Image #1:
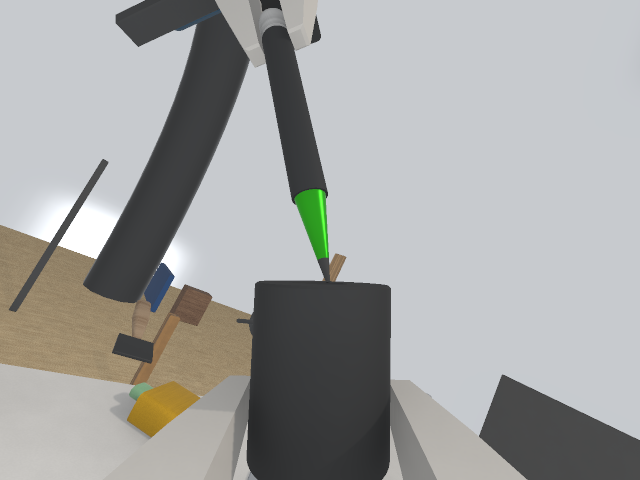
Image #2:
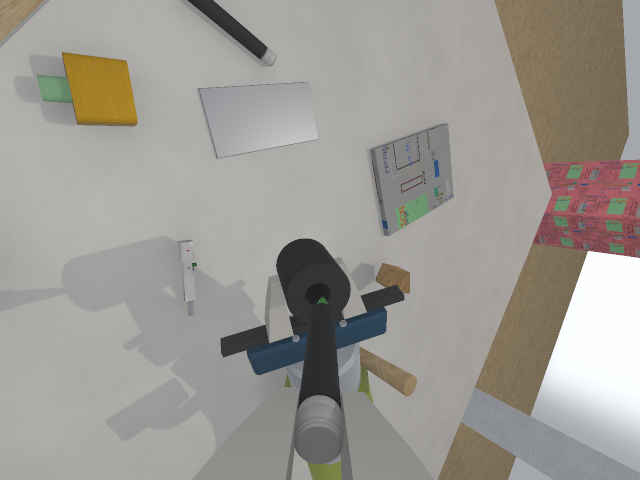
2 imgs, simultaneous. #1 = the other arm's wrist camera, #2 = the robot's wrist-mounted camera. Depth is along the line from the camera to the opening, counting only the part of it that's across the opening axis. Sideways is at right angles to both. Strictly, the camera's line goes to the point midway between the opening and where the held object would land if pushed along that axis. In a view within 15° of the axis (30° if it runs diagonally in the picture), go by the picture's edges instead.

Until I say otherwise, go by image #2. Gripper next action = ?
Swing the held pen's back end 9° right and 17° to the far side, pivoting on its leading end. Shift the held pen 1.8 mm left and 1.9 mm to the near side. Then push it straight in.
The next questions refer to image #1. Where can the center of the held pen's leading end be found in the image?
x=328, y=282
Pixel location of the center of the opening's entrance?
x=319, y=283
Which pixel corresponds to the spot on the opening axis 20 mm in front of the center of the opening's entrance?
x=322, y=209
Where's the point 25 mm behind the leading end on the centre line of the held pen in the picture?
x=310, y=199
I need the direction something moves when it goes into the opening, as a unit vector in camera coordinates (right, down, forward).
[-0.03, 0.99, -0.10]
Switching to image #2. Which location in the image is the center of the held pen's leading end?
x=322, y=296
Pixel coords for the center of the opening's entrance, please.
x=318, y=295
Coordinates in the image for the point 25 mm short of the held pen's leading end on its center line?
x=322, y=313
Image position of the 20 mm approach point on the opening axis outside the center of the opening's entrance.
x=328, y=315
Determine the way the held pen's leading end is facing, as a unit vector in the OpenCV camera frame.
[0.02, -0.13, 0.99]
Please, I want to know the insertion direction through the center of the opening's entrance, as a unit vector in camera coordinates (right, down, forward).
[-0.25, -0.32, 0.91]
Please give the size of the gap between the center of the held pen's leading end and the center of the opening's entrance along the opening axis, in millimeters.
0.3
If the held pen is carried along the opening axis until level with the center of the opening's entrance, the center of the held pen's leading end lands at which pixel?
x=322, y=296
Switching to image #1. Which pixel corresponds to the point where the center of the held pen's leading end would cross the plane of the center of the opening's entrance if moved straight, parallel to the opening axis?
x=328, y=283
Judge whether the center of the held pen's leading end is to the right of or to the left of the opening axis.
Right
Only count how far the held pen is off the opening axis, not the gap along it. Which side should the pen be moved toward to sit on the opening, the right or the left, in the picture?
left
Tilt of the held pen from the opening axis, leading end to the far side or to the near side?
Near side
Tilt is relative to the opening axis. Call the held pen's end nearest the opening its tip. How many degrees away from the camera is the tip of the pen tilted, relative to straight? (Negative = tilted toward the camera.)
-15°
